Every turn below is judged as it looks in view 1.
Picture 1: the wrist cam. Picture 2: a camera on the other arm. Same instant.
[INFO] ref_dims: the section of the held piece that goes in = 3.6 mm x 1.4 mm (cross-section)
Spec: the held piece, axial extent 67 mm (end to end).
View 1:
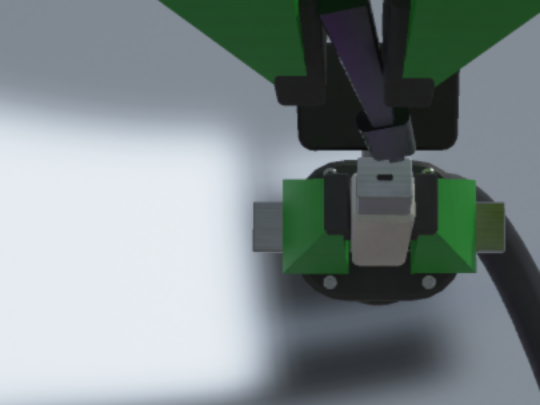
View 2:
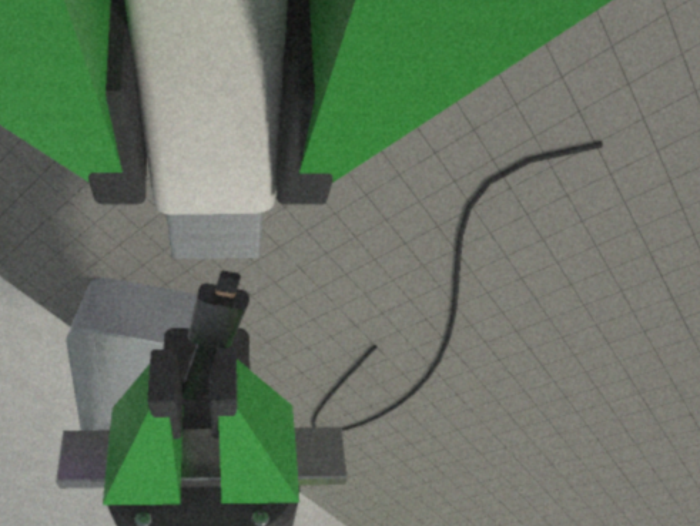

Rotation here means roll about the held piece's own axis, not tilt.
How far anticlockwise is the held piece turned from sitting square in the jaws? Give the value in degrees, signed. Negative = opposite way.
+8
